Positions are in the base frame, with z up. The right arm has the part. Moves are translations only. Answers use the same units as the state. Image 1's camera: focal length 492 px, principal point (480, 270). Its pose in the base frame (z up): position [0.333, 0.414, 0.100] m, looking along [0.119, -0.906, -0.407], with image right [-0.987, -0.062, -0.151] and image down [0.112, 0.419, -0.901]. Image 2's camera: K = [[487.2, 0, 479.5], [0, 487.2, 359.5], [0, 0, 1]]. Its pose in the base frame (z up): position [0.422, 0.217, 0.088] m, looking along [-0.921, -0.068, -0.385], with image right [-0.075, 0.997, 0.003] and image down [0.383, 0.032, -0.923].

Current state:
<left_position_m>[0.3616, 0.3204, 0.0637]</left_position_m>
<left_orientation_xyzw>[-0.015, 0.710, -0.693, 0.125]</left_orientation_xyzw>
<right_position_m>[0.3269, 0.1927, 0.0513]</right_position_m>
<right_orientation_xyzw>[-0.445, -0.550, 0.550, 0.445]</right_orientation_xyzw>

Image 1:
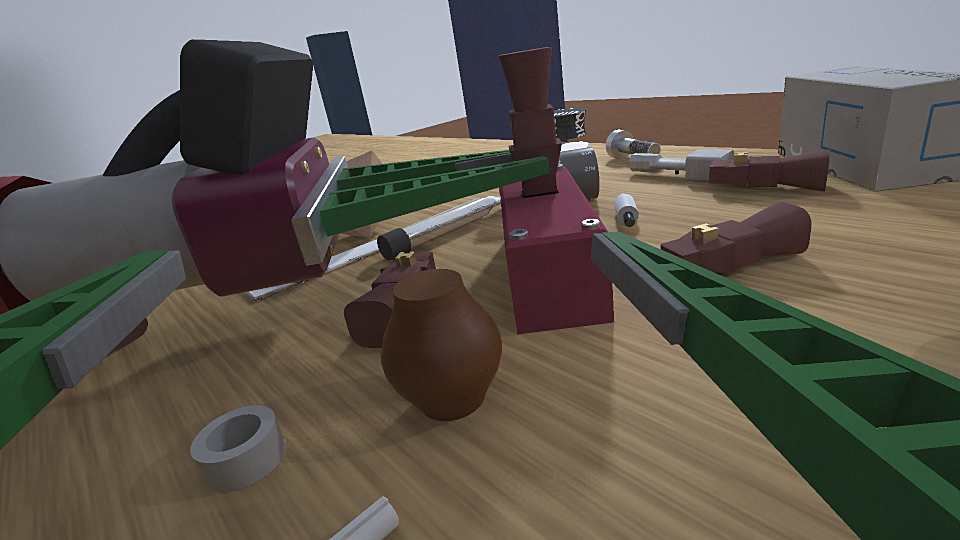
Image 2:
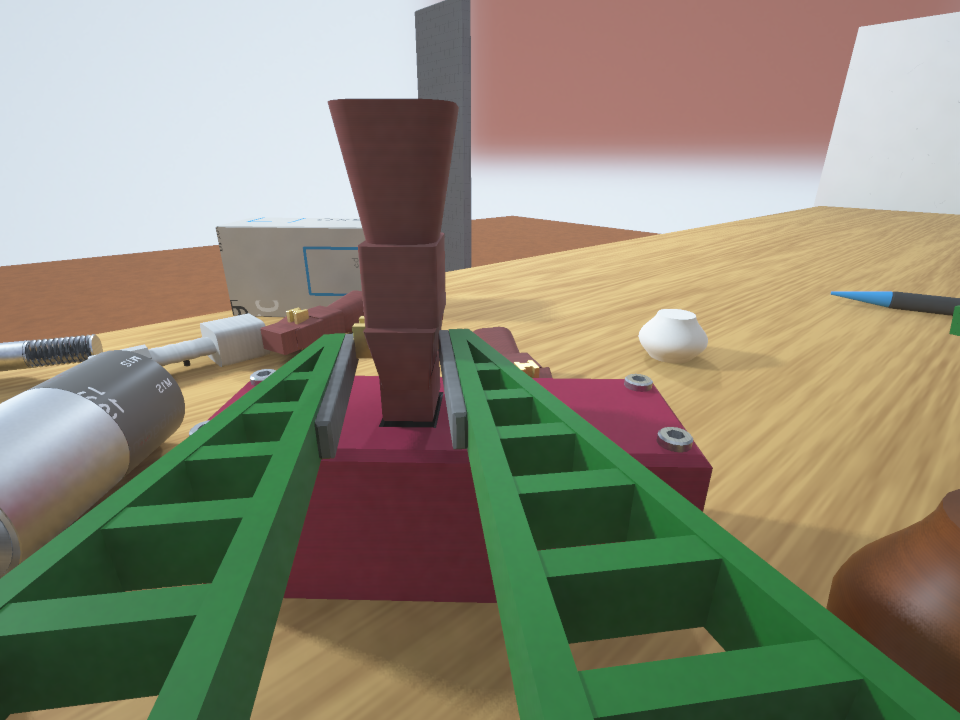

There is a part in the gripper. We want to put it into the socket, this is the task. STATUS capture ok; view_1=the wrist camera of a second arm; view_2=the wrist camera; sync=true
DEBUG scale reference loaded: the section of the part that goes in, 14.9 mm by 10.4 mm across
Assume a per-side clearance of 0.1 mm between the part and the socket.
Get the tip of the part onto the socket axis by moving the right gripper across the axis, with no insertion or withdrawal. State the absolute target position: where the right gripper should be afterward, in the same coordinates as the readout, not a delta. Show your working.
Now at [0.3269, 0.1927, 0.0513]
Move by [0.0000, -0.0001, 0.0000]
x: 0.3269 + 0.0000 = 0.3269
y: 0.1927 - 0.0001 = 0.1926
z: 0.0513 + 0.0000 = 0.0513
So: [0.3269, 0.1926, 0.0513]
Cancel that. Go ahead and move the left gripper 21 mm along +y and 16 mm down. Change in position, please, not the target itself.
[0.0000, 0.0210, -0.0160]
